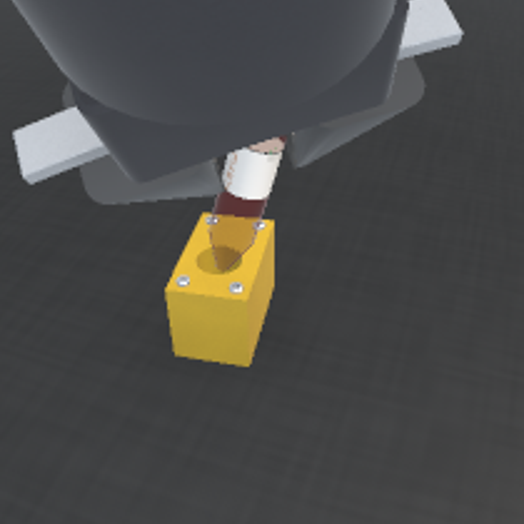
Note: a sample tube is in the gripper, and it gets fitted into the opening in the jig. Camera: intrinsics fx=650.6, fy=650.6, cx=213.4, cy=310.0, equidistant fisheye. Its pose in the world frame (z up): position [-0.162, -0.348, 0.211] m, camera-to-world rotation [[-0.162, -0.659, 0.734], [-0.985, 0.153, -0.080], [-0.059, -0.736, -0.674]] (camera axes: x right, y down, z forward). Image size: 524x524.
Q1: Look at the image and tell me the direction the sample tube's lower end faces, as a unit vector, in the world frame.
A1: [0.02, 0.27, -0.96]

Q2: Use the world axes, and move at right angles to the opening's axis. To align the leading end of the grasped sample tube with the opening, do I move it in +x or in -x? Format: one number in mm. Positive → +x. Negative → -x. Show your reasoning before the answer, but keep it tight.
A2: Move right ≈ -0.9 mm, along [-0.13, -0.99, 0.00]
Move away from the camera ≈ 18.6 mm, along [0.99, -0.13, 0.00]
x: -0.9 × -0.13 + 18.6 × 0.99 = 18.5 mm
Answer: +18.5

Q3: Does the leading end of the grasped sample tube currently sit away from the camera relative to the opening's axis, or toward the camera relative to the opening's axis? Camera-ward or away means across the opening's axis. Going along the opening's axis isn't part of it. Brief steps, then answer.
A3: Lower end at (222, 267), opening at (219, 259)
Gap along the axis ≈ 10.8 mm
Pushed straight in, it lands at (223, 290)
Its miss has a component of 31.1 px toward the camera
Scale that way ≈ 1.67 px/mm
Offset = 31.1 / 1.67 = 18.6 mm
Answer: Toward

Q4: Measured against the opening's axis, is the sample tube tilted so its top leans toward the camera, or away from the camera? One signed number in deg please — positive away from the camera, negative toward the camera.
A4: +1

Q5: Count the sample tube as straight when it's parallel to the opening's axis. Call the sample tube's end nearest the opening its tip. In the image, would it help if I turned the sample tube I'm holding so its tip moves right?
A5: Yes

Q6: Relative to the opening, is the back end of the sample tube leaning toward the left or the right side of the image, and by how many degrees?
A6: Toward the right side, 16 degrees

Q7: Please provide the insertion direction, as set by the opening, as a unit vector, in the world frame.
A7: [0.00, 0.00, -1.00]

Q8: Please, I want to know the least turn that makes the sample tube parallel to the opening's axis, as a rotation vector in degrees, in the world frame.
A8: [-16, 1, 0]
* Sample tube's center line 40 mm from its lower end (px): (249, 172)
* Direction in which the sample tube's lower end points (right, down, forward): [-0.21, 0.74, 0.64]
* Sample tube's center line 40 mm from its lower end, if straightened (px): (215, 171)
